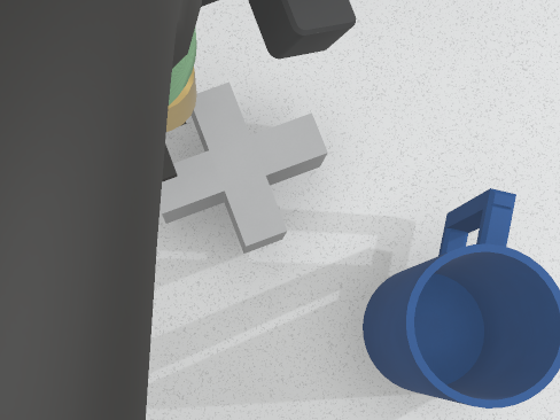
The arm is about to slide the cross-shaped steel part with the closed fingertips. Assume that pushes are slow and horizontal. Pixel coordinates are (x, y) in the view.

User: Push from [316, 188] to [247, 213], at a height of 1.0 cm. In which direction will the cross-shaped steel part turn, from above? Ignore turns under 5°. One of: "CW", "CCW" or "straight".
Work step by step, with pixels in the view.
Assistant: In the view, it goes mostly left.
The center of mass is at [236, 170].
The push's line passes below the center of mass.
Pushing left, below the center of mass, turns it clockwise.
Answer: CW
